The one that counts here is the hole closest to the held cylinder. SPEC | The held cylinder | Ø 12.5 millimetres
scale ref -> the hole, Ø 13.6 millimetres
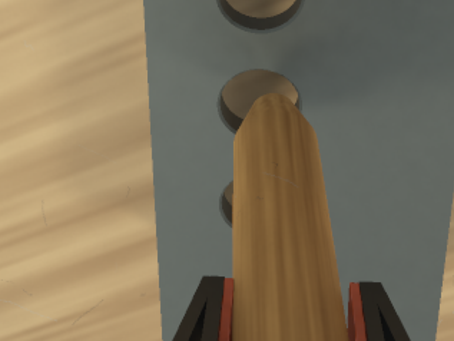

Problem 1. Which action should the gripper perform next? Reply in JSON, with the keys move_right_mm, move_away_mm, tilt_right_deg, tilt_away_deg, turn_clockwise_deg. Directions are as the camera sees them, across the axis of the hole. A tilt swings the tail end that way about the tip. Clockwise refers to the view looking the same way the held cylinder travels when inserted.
{"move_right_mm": -2.2, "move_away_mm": 3.5, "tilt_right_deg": -3, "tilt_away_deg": -5, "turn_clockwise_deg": 0}
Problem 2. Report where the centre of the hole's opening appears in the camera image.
[259, 105]
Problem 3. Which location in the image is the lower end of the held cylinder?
[273, 110]
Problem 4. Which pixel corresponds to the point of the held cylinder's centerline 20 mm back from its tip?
[280, 213]
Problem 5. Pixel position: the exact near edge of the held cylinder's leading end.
[273, 93]
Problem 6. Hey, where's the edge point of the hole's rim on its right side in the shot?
[299, 106]
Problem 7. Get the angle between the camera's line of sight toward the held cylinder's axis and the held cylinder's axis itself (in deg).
40.2
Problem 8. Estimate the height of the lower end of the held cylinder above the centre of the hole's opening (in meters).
0.006
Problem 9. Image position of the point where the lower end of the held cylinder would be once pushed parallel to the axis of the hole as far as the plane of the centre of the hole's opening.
[272, 88]
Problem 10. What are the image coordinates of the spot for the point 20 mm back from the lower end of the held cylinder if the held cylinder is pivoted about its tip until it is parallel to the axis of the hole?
[273, 203]
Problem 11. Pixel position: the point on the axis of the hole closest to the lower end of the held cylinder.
[259, 129]
